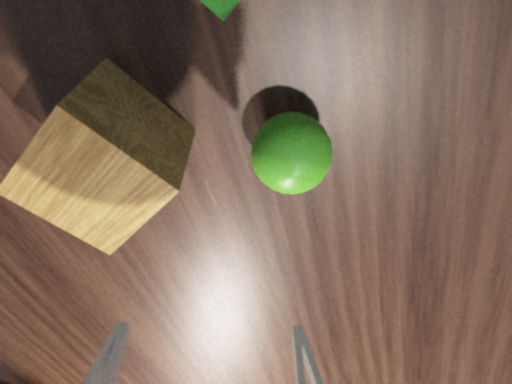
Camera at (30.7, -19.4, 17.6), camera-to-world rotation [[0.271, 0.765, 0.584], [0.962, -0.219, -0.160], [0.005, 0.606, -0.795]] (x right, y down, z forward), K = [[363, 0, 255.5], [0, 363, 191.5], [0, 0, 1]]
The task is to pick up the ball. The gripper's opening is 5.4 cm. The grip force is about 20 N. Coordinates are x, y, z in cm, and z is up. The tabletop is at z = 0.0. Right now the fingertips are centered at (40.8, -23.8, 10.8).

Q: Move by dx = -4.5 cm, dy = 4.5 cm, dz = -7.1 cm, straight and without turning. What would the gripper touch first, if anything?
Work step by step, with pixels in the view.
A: Path of the gripper's tip: (211, 328) to (296, 85)
Height above the table: 10.8 cm to 3.6 cm
Nothing is in the way.
Answer: Nothing

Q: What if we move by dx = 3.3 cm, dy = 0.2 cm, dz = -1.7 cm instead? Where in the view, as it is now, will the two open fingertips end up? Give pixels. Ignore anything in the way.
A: (182, 333) and (309, 335)

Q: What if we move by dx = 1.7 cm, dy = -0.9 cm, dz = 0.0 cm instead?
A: (128, 357) and (277, 359)

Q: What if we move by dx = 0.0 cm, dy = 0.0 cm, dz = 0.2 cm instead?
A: (127, 333) and (292, 336)

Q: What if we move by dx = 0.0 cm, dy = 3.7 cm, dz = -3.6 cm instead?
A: (240, 229) and (376, 233)

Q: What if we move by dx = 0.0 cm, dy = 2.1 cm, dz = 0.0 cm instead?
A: (187, 316) and (354, 319)

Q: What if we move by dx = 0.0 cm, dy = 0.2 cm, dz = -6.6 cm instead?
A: (171, 200) and (284, 203)

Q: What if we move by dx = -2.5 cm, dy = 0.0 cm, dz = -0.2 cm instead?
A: (89, 273) and (273, 278)
